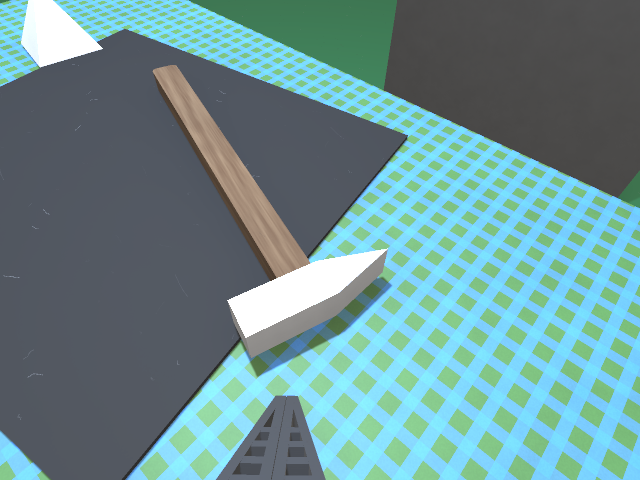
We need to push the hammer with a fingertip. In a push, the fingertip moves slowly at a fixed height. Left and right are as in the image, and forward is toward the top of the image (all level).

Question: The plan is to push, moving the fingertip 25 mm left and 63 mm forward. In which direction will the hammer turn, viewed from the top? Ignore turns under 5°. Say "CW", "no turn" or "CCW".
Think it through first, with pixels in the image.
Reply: The push goes from (286, 404) to (241, 272).
In the image, it goes mostly up.
The center of mass is at (285, 271). Projected to the push's height, it's at (285, 264).
The push's line passes left of the center of mass.
Pushing up, left of the center of mass, turns it clockwise.
Answer: CW

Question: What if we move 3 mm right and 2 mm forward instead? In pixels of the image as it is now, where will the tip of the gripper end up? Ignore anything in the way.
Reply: (293, 398)
